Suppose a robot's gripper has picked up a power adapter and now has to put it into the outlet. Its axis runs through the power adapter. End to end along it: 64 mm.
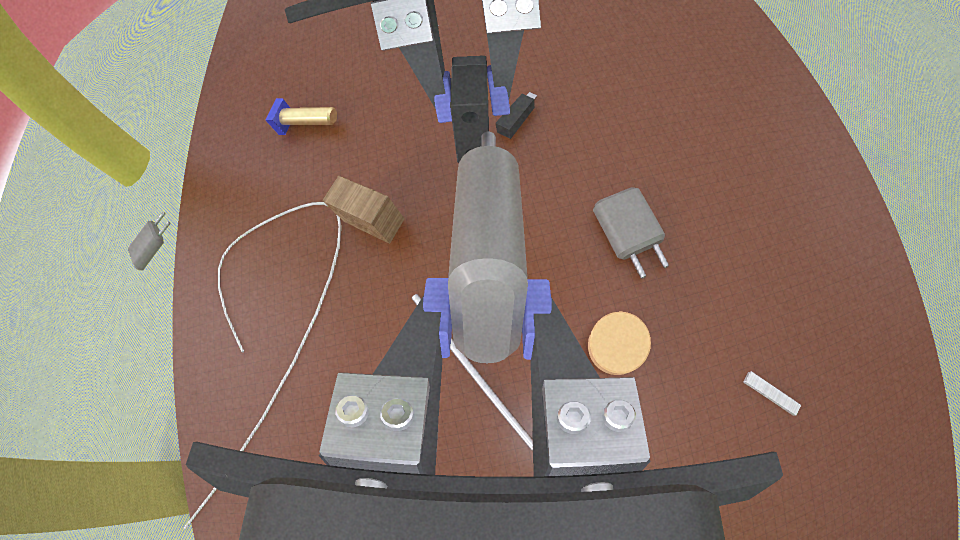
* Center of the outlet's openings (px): x=471, y=136
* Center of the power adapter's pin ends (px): x=488, y=161
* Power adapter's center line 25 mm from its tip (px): x=488, y=211
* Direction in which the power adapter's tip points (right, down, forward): [0.02, -0.76, 0.65]
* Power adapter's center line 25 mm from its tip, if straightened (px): x=490, y=228
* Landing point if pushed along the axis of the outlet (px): x=487, y=136

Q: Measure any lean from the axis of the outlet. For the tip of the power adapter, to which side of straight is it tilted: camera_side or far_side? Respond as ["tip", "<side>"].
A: ["tip", "far_side"]

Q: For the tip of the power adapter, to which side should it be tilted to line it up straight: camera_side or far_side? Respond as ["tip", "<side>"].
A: ["tip", "camera_side"]

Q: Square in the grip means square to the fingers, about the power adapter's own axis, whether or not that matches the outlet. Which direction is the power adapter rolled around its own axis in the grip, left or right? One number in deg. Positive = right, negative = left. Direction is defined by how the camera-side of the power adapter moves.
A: 0

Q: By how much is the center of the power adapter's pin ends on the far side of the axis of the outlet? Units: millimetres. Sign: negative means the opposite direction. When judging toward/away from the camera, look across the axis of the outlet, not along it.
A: 0.5

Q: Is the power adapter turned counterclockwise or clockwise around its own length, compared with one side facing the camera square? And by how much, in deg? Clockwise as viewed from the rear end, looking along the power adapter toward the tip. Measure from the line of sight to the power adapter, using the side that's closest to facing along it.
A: 0°

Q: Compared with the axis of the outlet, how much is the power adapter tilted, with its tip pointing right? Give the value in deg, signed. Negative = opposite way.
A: 1
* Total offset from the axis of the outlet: 5.4 mm
